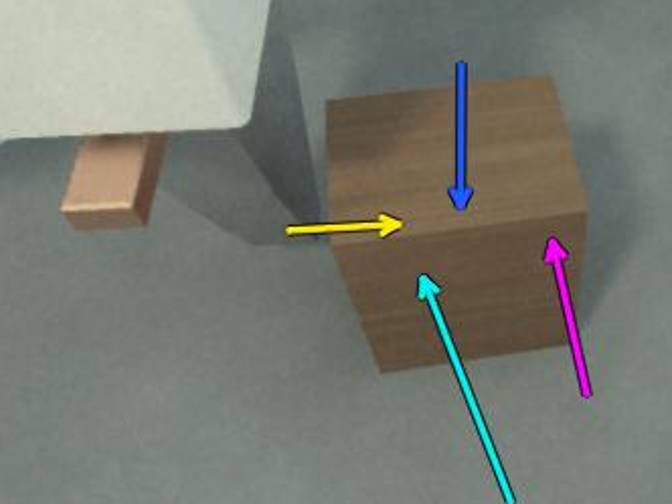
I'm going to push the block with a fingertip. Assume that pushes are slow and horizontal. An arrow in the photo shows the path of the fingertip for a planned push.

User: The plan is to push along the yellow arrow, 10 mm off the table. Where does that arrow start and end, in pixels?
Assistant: From (288, 230) to (397, 224)

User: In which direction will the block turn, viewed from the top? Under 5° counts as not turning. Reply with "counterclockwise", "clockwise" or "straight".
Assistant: clockwise
